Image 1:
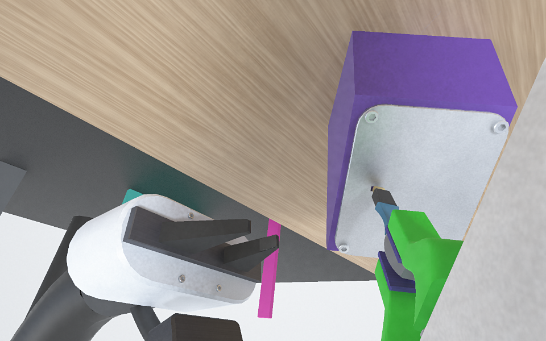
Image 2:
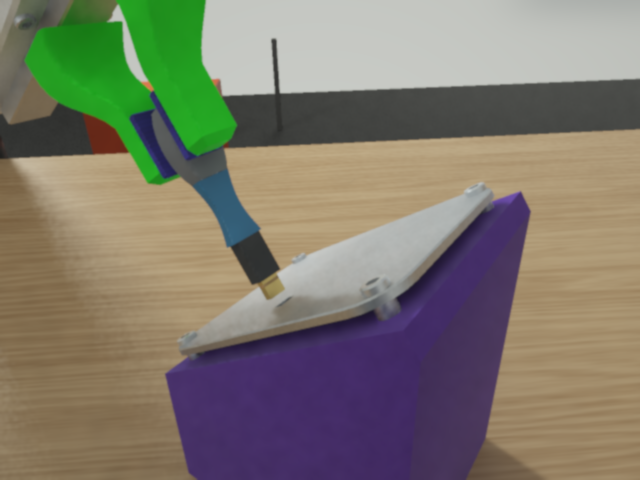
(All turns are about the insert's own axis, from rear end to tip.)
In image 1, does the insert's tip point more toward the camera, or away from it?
Away
